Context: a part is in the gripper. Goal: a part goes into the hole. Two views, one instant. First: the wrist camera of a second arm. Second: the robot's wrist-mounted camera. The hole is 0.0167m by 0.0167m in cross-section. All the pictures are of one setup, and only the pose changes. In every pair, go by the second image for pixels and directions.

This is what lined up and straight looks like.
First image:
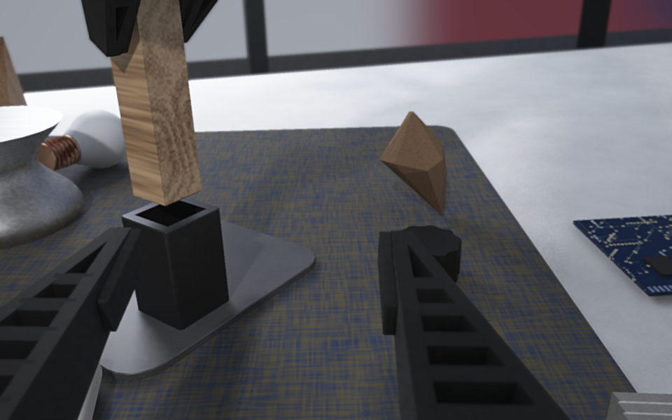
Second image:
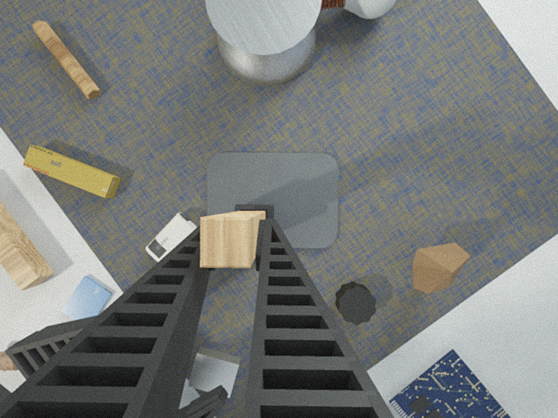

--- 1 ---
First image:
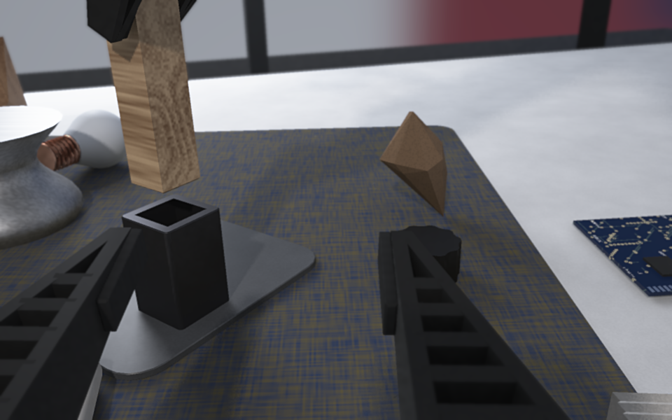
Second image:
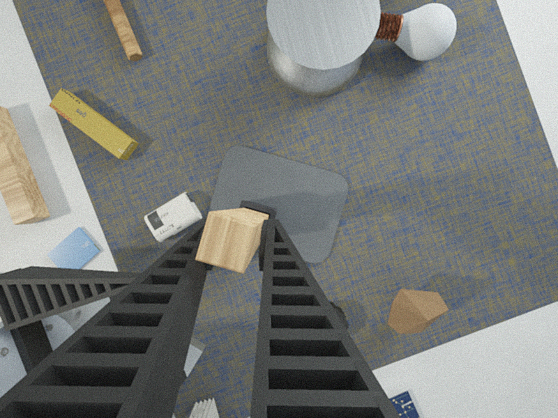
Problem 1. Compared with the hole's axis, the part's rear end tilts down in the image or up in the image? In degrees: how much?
0 deg

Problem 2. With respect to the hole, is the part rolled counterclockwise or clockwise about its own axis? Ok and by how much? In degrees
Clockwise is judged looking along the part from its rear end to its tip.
0 deg

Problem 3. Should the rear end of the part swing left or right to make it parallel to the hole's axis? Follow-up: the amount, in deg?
0 deg

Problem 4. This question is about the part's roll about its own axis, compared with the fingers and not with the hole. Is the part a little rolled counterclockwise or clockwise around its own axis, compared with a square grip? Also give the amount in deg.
clockwise, 16 deg

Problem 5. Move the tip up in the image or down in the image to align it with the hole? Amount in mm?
up, 0.1 mm

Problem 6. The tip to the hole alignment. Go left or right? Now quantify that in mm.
0.0 mm

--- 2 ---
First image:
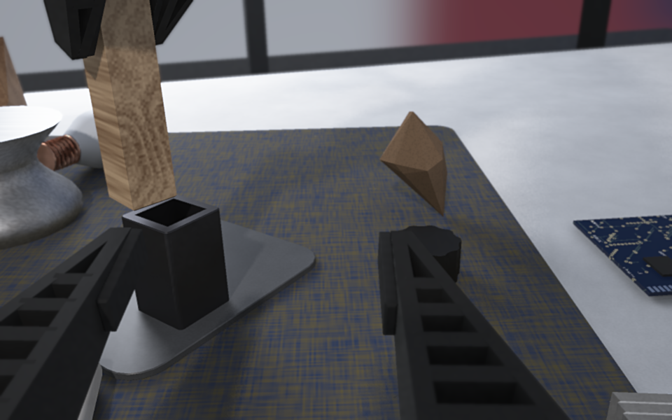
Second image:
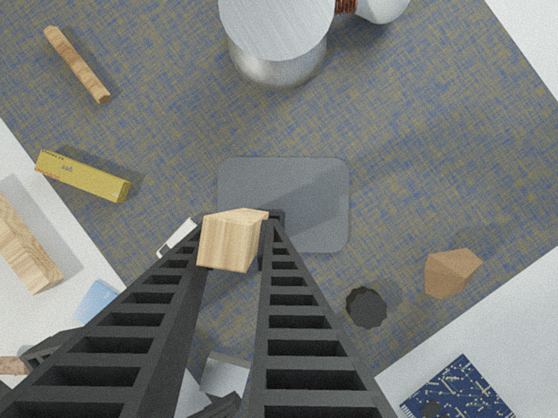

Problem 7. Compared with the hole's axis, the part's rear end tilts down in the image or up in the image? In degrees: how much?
down, 1 deg

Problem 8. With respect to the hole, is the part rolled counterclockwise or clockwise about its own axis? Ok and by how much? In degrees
clockwise, 9 deg

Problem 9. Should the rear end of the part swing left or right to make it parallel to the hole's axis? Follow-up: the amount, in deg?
right, 1 deg

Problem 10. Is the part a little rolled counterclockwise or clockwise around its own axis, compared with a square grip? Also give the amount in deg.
clockwise, 9 deg

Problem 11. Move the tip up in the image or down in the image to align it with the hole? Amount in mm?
down, 4.2 mm

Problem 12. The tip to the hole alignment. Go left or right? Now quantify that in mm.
right, 6.7 mm

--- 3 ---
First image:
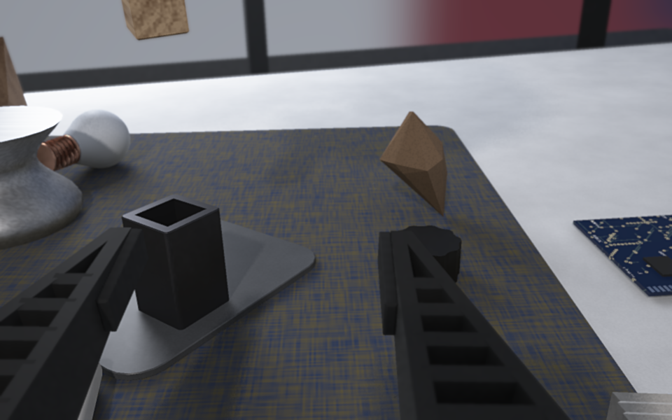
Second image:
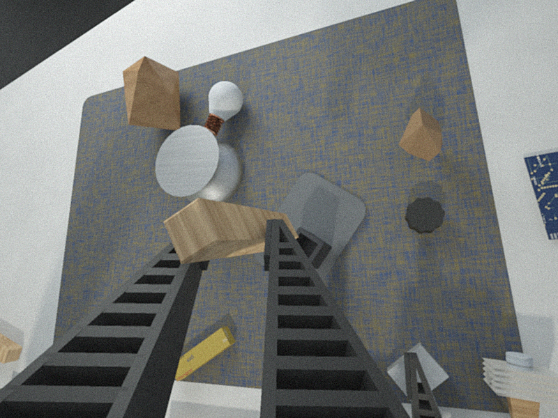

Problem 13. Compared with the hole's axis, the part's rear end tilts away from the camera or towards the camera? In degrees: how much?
towards, 2 deg

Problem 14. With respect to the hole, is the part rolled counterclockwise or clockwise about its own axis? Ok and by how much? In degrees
clockwise, 28 deg

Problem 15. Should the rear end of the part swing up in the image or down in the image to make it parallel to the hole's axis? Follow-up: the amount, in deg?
up, 7 deg

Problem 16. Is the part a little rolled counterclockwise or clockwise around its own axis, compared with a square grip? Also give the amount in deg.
counterclockwise, 30 deg

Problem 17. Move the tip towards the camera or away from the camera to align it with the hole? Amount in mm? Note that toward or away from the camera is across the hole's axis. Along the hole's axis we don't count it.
away, 0.9 mm

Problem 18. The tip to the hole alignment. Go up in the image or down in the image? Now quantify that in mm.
down, 5.1 mm
